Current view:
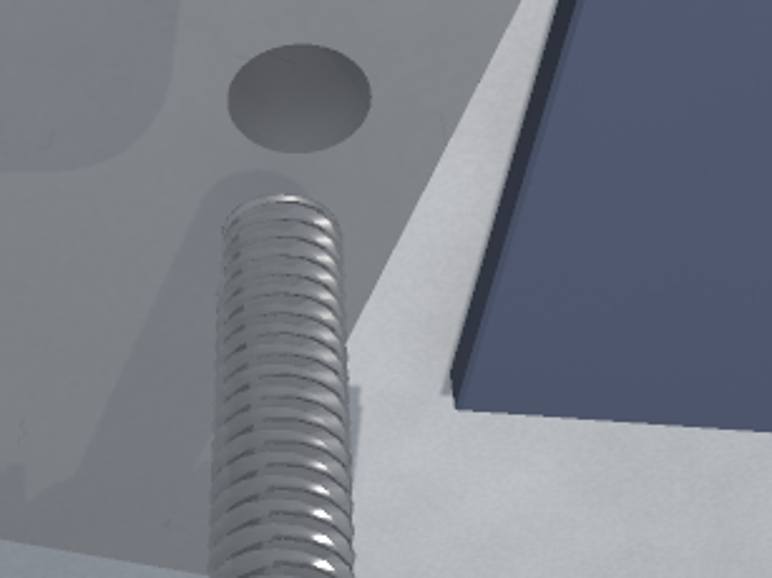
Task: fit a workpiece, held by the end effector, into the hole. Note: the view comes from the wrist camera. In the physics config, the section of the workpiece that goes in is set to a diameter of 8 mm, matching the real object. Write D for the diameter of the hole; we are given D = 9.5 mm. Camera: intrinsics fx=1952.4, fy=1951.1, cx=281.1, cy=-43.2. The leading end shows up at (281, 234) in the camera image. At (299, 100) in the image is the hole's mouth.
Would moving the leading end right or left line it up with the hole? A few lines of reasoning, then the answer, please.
Leading end at (281, 234), hole at (299, 100)
Gap along the axis ≈ 7.2 mm
Pushed straight in, it lands at (277, 157)
Its miss has a component of 24.5 px left
Scale that way ≈ 15.14 px/mm
Offset = 24.5 / 15.14 = 1.6 mm
So: Right

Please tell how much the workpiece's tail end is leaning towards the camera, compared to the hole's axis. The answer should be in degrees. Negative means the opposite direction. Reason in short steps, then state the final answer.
If it were straight, the workpiece would be seen about 45° from end-on
It's seen about 43° from end-on
Its tail end leans 45 - 43 = 2° towards the camera, so its leading end points away from the camera
So: 2

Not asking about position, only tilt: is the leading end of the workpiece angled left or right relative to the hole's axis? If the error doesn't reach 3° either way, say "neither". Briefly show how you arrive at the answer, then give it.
Leading end at (281, 234)
20 mm back along its center line: (281, 483)
If it were straight, that would be at (293, 489)
The difference has a component of 11.6 px left
At about 18.01 px/mm, that's 11.6 / 18.01 = 0.6 mm
Its tail end leans asin(0.6 / 20) = 2° that way, so its leading end points right
So: neither

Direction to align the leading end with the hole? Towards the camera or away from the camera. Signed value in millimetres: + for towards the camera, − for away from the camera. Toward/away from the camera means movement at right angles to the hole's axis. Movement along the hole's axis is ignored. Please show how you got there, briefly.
Leading end at (281, 234), hole at (299, 100)
Gap along the axis ≈ 7.2 mm
Pushed straight in, it lands at (277, 157)
Its miss has a component of 56.2 px away from the camera
Scale that way ≈ 11.33 px/mm
Offset = 56.2 / 11.33 = 5.0 mm
So: 5.0

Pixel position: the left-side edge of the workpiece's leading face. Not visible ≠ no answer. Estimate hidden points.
(221, 236)

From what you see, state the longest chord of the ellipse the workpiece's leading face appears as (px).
120 px

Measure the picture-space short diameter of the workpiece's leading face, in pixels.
88 px

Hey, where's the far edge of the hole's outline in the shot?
(301, 153)

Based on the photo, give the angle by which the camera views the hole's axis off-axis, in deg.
41°
